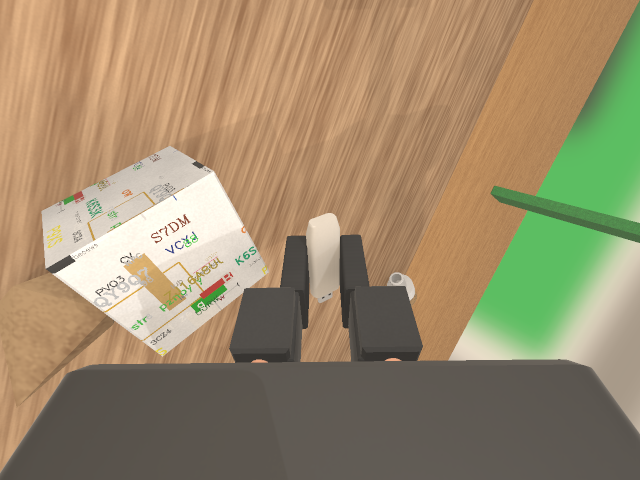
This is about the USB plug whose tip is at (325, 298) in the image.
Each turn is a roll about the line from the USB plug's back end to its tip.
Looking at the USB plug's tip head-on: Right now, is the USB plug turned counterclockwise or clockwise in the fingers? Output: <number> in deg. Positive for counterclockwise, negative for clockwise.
-31

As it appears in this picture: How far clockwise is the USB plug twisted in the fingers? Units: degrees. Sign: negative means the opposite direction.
-31
